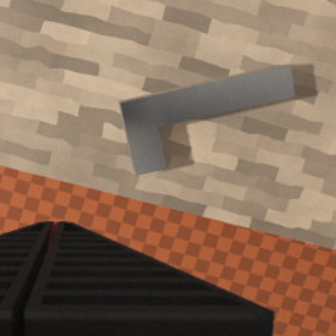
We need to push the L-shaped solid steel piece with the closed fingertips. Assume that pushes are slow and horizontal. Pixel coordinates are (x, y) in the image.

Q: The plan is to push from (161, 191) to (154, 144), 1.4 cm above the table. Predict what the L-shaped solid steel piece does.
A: It slides, and turns clockwise by about 15° (seen from above).
